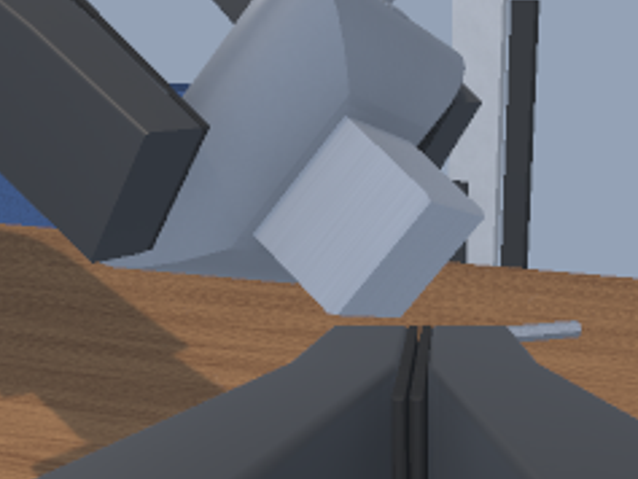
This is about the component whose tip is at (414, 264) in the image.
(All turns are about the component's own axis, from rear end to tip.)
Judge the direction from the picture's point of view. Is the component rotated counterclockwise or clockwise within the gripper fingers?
Clockwise

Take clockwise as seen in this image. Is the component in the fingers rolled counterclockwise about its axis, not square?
No

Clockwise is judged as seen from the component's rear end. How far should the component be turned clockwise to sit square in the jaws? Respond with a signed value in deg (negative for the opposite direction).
17.6

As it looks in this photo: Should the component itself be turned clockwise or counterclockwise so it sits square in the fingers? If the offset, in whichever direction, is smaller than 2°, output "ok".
Counterclockwise
